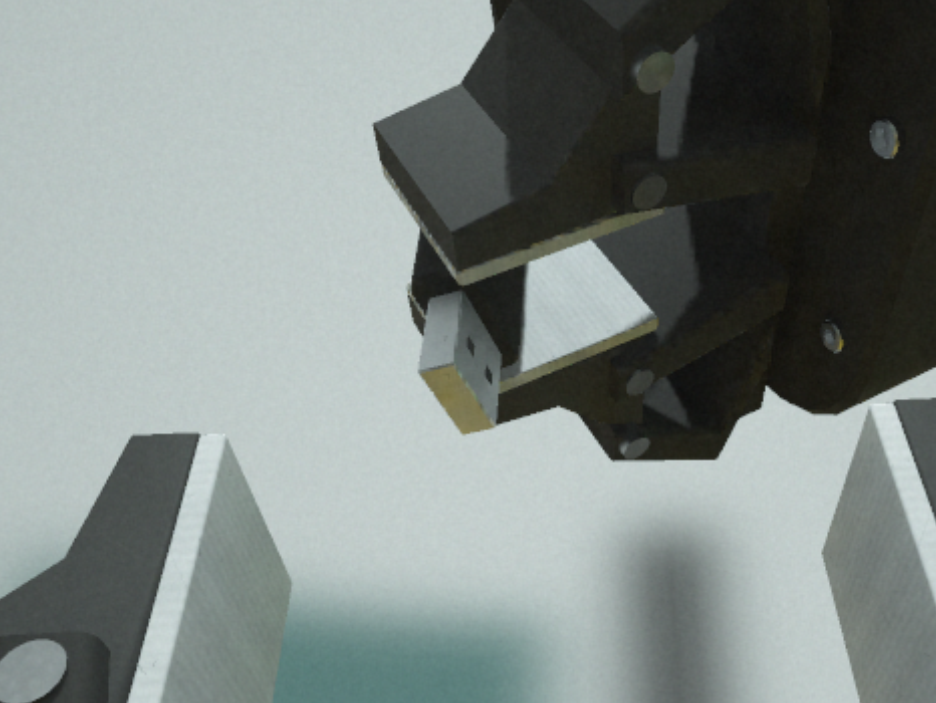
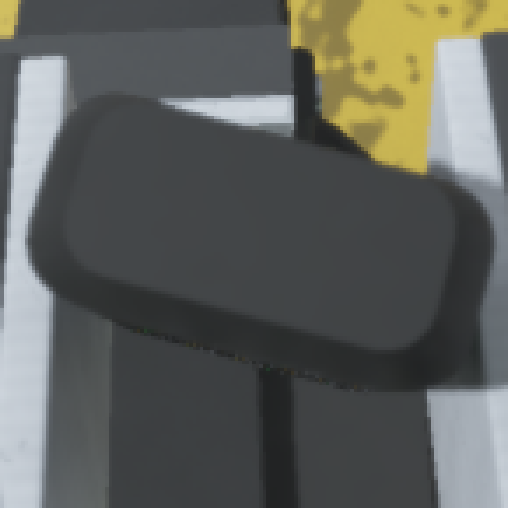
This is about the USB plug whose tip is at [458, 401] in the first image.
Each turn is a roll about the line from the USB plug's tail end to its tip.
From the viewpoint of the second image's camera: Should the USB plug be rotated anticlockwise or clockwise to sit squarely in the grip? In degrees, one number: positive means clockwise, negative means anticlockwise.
-18
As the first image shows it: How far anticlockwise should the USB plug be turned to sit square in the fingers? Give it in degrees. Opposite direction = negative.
-18
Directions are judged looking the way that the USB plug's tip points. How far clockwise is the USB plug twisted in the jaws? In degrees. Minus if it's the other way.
18
